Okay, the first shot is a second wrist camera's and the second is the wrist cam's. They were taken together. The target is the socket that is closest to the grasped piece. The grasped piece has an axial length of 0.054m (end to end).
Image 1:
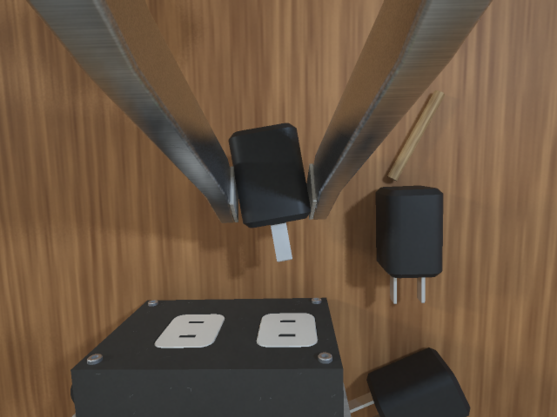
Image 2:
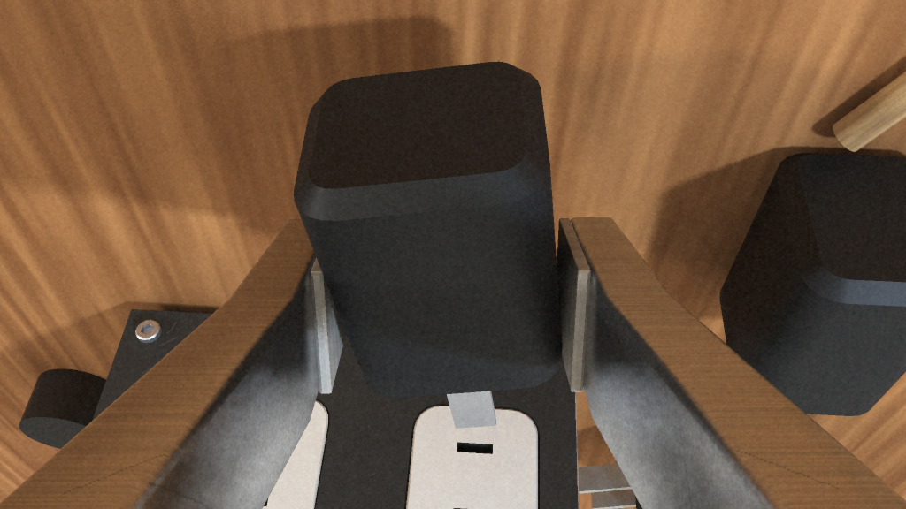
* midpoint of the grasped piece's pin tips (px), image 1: x=284, y=258
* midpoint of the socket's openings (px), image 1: x=287, y=328
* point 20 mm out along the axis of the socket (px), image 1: x=285, y=282
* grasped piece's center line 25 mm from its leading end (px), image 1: x=274, y=200
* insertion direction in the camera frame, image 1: [0.04, 0.99, 0.12]
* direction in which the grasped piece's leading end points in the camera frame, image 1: [0.17, 0.98, 0.01]
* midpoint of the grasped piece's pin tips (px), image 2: x=475, y=389
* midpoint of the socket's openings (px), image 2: x=473, y=480
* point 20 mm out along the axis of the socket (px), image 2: x=475, y=436
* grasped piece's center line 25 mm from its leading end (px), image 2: x=453, y=288
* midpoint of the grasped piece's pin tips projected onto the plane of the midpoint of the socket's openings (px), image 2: x=472, y=459
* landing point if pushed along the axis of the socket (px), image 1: x=286, y=323
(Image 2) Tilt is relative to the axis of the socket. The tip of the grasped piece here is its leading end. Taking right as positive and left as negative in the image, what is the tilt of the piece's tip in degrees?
8°
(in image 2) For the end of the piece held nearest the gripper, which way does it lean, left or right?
left
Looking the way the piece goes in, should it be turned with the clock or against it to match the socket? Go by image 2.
With it
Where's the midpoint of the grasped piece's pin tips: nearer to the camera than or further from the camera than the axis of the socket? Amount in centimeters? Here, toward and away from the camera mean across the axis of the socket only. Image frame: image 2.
0.41 cm further
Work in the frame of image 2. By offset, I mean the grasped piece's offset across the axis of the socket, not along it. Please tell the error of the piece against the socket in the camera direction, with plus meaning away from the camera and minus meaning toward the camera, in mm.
+4.1 mm
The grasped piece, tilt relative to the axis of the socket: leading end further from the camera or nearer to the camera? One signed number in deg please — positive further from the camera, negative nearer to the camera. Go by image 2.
-6
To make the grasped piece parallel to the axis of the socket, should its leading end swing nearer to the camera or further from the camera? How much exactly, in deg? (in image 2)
6° further
